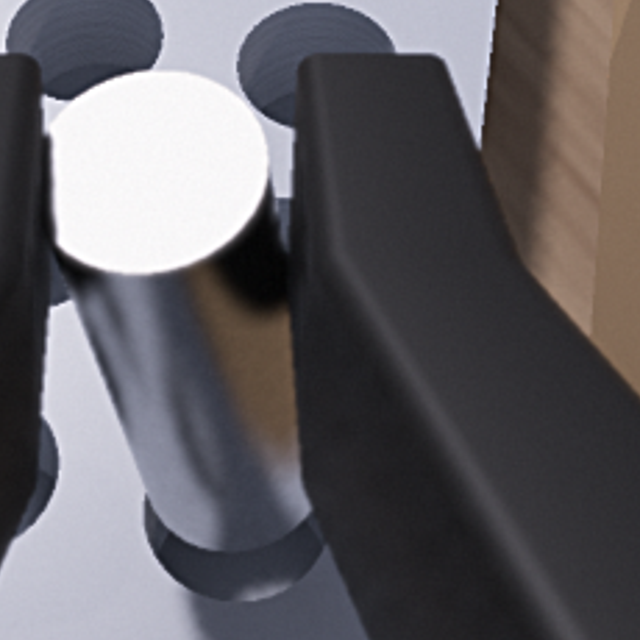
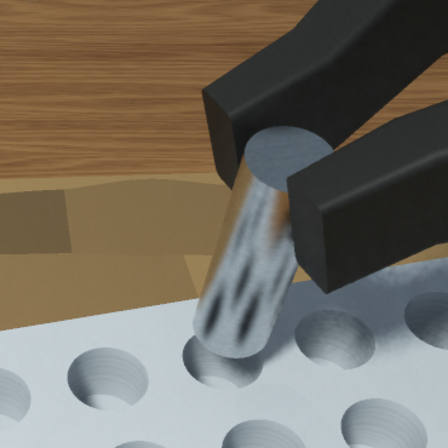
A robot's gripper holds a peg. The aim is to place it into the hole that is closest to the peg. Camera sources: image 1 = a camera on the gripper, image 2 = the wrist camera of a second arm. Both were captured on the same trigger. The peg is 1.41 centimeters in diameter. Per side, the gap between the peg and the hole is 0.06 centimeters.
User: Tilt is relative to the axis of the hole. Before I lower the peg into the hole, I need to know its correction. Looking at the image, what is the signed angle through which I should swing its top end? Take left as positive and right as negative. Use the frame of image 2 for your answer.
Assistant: 3°

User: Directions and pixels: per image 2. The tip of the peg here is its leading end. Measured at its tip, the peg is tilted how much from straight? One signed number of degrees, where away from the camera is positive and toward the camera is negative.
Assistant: +4°

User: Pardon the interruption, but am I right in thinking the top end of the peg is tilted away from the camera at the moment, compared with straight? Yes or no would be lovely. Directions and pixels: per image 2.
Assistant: No

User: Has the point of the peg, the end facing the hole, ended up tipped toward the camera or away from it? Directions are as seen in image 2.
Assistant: Away from it
